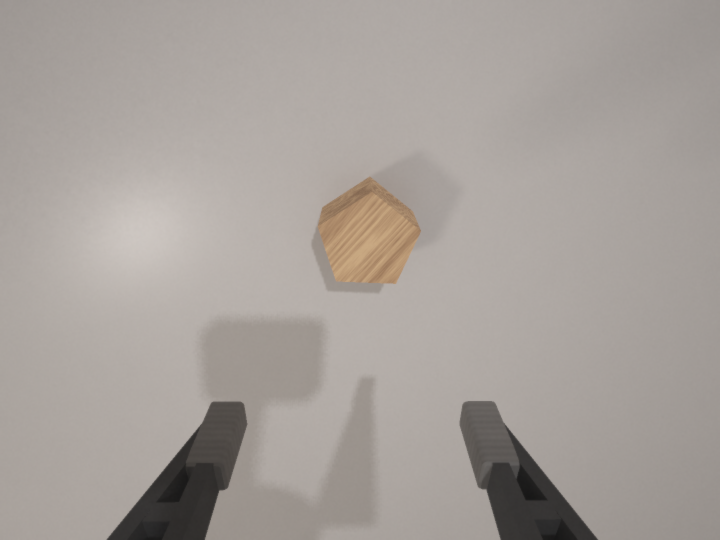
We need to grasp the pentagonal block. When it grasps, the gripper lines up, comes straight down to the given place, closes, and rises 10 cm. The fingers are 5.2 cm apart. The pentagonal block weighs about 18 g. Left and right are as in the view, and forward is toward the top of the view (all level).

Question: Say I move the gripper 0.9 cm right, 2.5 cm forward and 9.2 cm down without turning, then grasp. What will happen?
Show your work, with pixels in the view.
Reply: Open fingertips: (313, 202) and (436, 203)
Their height above the table: 1.6 cm
Way in: clear.
The fingers overlap it by 1.1 cm from their tips.
They meet a corner or a slope.
That's too steep for friction to hold.
Answer: It slips out as the fingers close.
